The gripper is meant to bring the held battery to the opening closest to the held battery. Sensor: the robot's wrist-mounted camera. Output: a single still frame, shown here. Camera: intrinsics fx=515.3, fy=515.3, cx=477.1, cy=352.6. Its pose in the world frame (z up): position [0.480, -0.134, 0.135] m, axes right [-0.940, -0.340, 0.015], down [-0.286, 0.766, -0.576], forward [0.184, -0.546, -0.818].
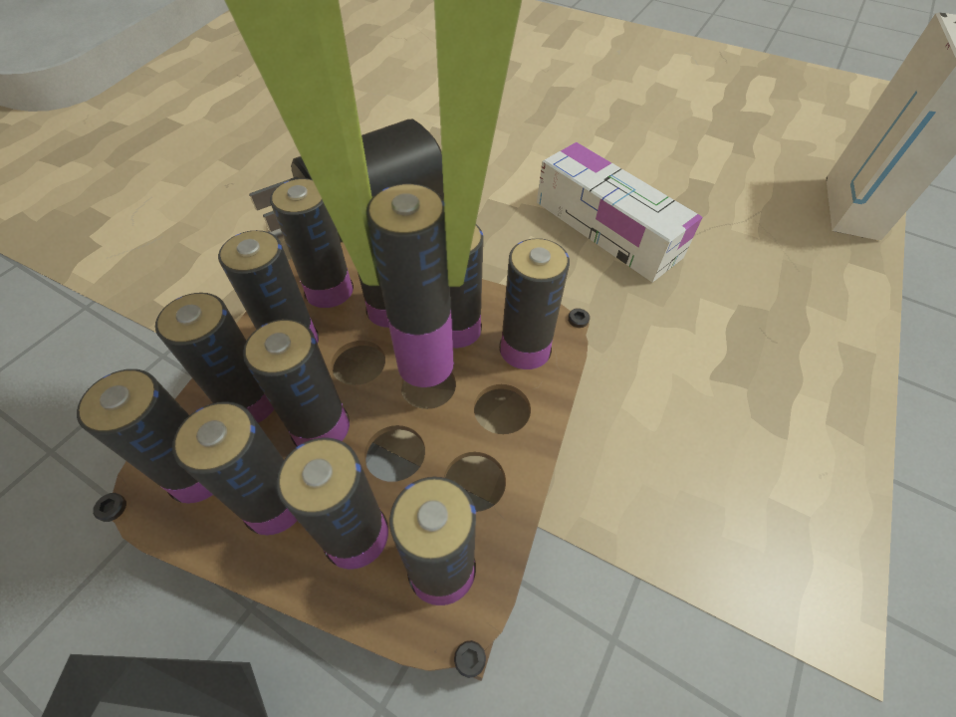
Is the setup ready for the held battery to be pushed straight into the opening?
Yes. It's lined up and straight, so push it straight in.
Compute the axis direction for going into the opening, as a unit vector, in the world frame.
[0.00, 0.00, -1.00]
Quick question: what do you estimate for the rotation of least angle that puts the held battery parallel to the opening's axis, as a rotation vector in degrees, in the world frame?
[0, 0, 0]
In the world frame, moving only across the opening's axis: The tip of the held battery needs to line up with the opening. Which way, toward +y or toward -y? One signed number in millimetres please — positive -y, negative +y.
0
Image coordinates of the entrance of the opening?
[428, 384]
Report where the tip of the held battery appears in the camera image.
[425, 364]
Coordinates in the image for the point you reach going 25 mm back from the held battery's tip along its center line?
[417, 300]
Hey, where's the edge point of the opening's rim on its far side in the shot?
[425, 361]
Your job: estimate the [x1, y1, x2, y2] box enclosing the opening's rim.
[400, 361, 456, 409]
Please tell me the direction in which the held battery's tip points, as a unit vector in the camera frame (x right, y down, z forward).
[-0.01, 0.58, 0.82]
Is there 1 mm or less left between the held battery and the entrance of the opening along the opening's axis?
no
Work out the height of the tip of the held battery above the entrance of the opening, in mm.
11 mm
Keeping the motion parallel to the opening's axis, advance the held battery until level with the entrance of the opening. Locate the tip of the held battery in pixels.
[428, 385]
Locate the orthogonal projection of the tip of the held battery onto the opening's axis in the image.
[425, 363]
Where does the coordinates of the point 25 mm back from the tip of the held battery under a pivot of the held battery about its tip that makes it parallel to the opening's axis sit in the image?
[417, 300]
